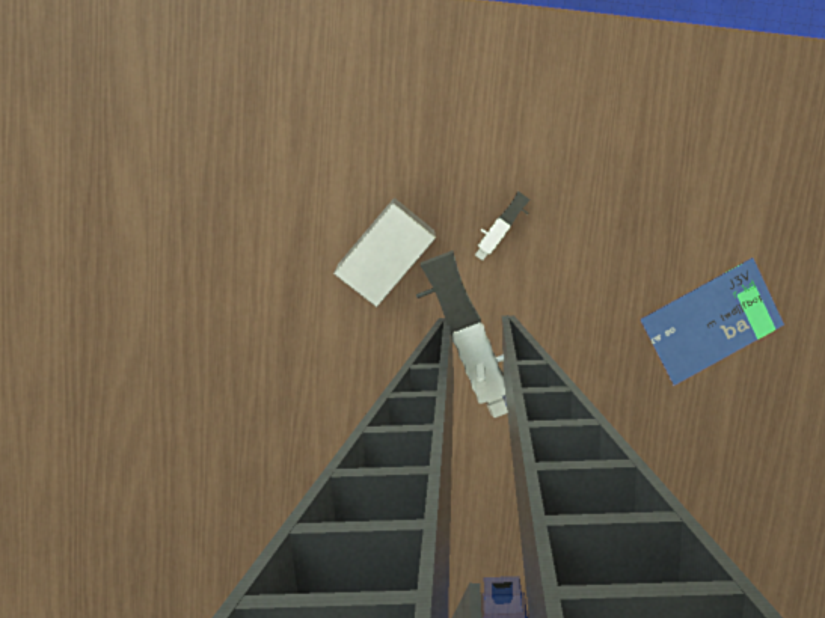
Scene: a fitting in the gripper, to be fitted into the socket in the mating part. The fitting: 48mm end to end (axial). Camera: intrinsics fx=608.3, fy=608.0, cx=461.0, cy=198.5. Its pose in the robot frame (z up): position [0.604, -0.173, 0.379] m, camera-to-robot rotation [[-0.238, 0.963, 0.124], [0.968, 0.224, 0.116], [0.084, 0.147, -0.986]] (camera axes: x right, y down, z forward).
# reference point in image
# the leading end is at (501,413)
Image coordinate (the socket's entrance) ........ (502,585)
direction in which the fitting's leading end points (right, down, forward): [0.37, 0.91, 0.17]
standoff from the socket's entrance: 59.3 mm
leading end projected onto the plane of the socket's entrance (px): (506,585)
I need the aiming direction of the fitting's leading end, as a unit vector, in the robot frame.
[0.82, 0.58, 0.00]
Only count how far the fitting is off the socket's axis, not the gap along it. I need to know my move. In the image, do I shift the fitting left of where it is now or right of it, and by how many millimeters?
Left of it, 1.3 mm
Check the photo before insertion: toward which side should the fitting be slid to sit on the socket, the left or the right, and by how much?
The left, 1.3 mm
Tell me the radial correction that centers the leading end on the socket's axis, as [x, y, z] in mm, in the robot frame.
[0.3, -1.2, -0.3]
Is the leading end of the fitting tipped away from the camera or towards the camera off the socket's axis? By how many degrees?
3° towards
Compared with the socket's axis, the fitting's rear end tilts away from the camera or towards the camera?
away
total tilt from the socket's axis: 19°
